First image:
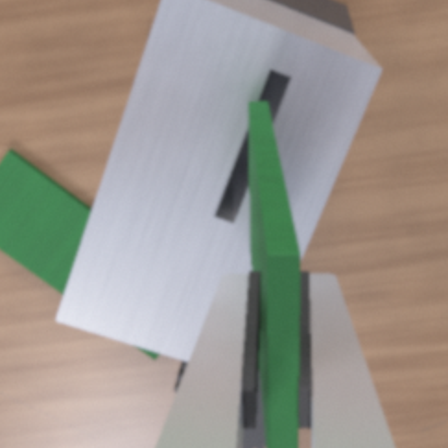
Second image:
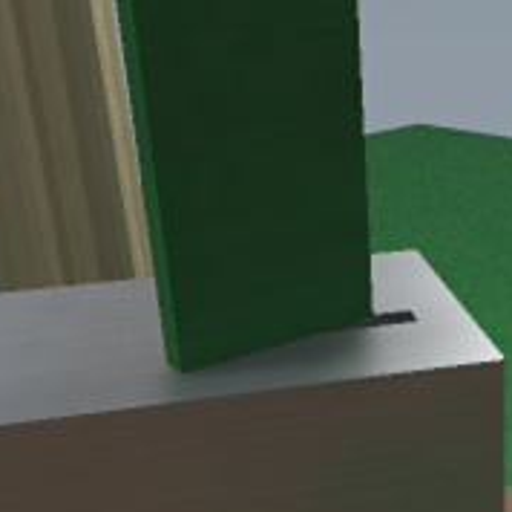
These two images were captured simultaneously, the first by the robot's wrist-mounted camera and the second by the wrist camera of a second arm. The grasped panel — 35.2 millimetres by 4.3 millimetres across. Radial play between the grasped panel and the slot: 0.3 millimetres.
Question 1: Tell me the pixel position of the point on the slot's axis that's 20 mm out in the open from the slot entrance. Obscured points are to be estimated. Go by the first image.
[254, 174]

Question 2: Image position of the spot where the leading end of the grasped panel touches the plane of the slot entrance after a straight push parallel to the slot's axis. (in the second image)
[274, 342]

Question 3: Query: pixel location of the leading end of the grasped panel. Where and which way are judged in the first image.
[258, 179]

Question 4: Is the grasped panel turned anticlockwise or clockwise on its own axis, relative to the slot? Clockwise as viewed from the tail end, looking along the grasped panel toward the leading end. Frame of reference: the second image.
Anticlockwise

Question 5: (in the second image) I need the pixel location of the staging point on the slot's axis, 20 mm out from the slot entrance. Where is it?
[295, 203]

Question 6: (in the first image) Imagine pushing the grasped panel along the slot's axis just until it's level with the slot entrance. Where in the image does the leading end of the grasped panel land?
[258, 178]

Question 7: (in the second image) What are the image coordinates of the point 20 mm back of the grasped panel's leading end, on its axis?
[262, 213]

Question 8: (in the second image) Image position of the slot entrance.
[306, 328]

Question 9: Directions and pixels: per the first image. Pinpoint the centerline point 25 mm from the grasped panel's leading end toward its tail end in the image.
[263, 214]

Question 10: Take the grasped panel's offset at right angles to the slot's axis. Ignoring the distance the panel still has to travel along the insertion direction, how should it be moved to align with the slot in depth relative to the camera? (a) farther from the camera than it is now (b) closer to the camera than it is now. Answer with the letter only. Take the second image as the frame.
a

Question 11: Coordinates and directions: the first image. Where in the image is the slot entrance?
[251, 148]

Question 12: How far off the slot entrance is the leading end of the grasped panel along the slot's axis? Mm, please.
0 mm

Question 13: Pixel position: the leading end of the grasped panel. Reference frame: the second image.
[274, 340]
